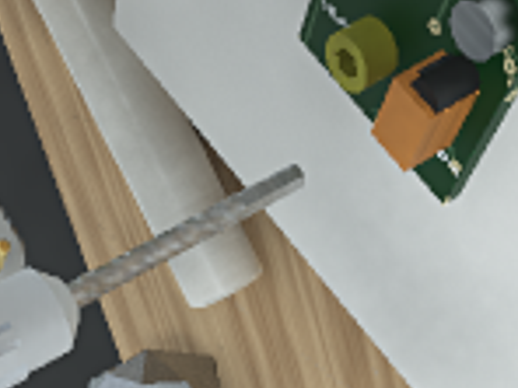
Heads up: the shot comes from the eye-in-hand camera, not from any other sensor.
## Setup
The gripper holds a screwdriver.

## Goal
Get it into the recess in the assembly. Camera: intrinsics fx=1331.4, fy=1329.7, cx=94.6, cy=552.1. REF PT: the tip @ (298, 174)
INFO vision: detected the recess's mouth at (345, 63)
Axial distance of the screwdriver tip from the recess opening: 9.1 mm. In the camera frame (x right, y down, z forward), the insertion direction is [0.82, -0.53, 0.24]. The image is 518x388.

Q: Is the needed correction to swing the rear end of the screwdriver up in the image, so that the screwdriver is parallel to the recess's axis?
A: No

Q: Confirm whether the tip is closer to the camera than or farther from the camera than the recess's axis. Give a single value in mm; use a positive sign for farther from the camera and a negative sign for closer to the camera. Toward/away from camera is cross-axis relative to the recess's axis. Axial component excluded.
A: 7.8

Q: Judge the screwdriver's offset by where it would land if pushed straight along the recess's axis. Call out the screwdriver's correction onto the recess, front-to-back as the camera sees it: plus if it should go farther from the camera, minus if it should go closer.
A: -7.8 mm

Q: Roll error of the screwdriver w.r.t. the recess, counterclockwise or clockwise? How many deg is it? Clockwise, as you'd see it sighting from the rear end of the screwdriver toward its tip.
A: Hard to tell from this view: somewhere between 52.0° clockwise and 0.0°. I'd look again from closer, or from another side.

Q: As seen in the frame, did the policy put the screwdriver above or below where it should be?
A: Below

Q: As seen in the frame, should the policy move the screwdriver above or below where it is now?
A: Above
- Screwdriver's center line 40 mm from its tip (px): (50, 308)
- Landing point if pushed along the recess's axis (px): (349, 144)
